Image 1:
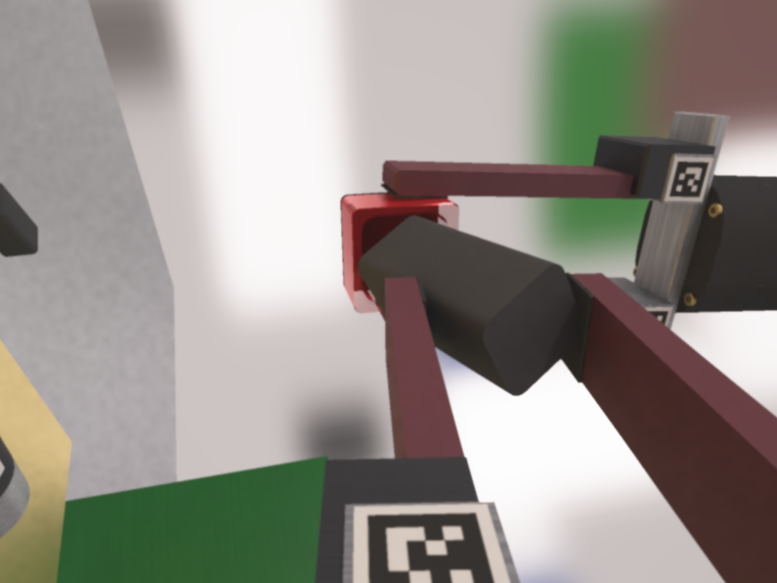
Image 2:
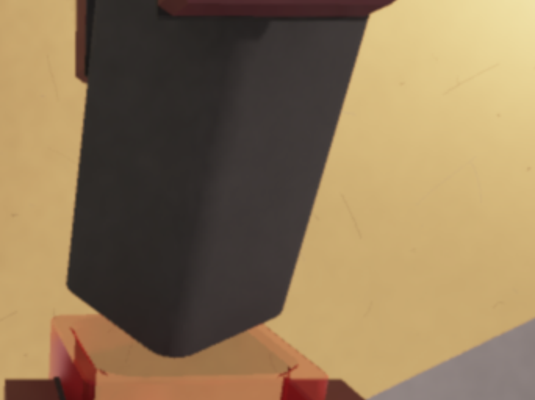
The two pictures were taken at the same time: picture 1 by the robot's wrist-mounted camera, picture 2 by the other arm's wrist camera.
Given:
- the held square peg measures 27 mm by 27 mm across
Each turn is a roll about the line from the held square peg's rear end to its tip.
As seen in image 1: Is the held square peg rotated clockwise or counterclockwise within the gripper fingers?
Counterclockwise
